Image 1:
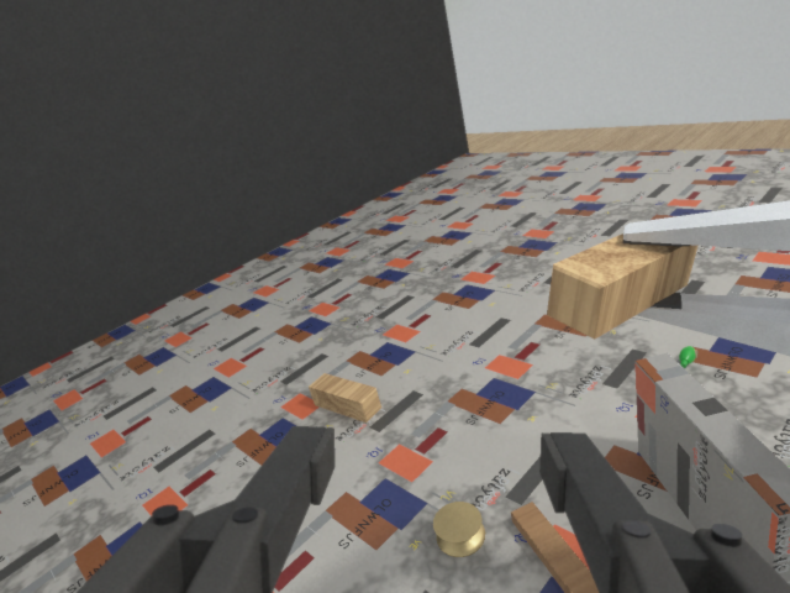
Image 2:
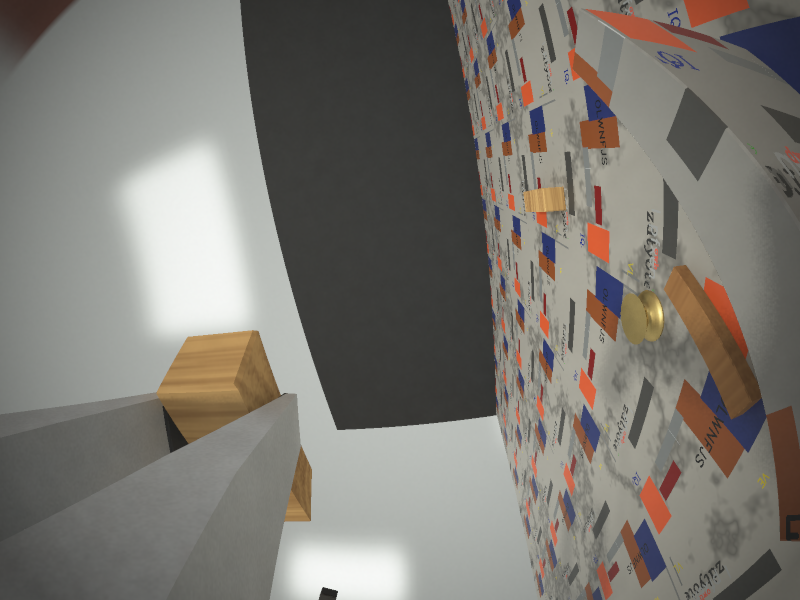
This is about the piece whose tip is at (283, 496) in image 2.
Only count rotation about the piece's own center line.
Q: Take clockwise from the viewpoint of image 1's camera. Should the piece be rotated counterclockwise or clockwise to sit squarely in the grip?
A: counterclockwise
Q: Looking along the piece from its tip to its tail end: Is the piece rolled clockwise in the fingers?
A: yes
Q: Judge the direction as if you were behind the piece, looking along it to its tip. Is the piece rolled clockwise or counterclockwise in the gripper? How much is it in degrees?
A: counterclockwise, 8 degrees
